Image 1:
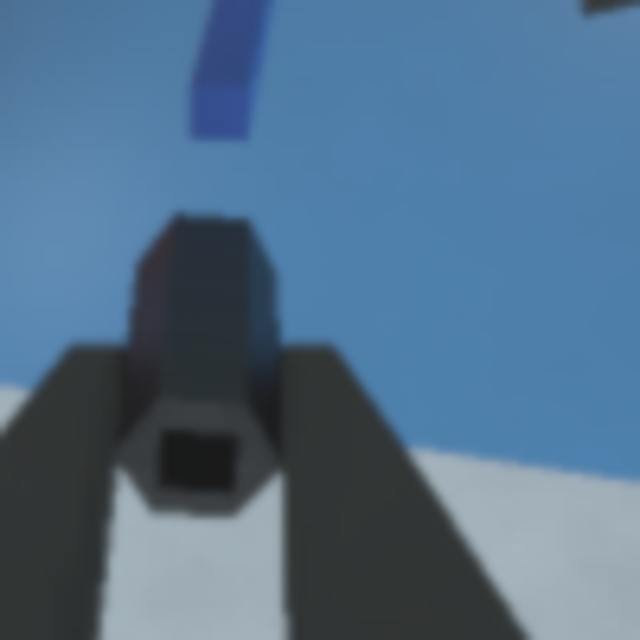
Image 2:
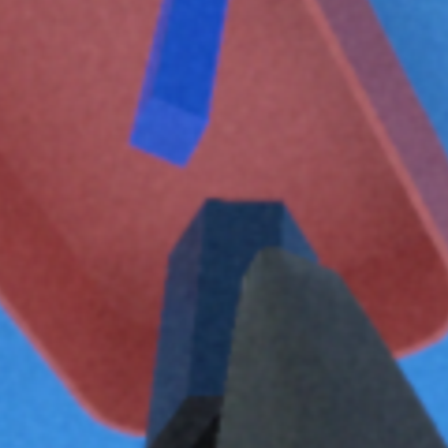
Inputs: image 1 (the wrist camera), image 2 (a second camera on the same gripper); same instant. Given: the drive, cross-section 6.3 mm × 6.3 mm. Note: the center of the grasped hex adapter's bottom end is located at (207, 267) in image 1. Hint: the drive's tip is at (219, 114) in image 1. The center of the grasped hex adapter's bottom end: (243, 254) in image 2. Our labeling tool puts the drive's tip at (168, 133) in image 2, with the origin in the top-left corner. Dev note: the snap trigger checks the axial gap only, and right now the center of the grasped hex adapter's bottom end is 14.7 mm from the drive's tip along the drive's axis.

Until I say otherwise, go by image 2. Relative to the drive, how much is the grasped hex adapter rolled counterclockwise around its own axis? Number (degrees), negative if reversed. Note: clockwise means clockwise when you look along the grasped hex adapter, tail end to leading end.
-6
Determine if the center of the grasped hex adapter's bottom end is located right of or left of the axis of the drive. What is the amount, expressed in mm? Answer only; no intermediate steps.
9.2 mm right
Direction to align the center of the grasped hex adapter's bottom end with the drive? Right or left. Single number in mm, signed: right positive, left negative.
-9.2
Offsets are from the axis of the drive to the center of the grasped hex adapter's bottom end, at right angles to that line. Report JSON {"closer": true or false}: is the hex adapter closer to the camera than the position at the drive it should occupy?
{"closer": false}
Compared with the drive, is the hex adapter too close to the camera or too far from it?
Too far
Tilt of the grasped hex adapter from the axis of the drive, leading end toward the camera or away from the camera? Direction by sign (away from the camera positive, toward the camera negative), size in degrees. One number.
4
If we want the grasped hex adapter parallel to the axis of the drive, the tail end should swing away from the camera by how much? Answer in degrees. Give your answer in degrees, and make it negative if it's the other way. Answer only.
4
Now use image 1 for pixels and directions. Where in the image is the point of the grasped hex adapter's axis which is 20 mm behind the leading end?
(201, 388)
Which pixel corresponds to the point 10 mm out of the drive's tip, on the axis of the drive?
(208, 159)
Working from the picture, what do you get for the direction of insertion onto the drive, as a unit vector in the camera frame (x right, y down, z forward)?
[0.08, -0.60, 0.80]
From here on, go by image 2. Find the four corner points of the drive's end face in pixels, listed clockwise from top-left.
(151, 96), (209, 121), (184, 168), (127, 144)
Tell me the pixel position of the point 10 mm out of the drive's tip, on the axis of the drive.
(157, 188)
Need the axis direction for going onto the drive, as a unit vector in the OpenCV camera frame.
[0.04, -0.66, 0.75]
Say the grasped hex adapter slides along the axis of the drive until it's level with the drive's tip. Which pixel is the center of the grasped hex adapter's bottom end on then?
(253, 168)
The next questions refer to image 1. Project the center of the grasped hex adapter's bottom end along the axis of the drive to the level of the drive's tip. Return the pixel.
(222, 194)
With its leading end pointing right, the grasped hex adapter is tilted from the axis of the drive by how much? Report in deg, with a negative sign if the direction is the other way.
-5
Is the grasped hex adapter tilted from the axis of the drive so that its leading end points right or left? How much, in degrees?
5° left
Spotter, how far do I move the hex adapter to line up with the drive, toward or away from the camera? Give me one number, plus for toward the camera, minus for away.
+9.3 mm
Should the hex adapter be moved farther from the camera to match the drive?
No
